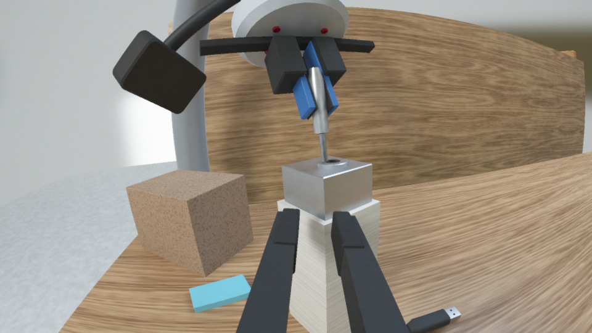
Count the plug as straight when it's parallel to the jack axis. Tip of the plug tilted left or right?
Right
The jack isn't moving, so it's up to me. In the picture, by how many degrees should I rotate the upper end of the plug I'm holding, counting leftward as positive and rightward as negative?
-2.5°
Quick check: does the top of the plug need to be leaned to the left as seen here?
No.
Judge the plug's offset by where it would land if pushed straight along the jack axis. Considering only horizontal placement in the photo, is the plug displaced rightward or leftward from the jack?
It's displaced leftward.
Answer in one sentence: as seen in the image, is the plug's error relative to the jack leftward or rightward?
Its error is leftward.
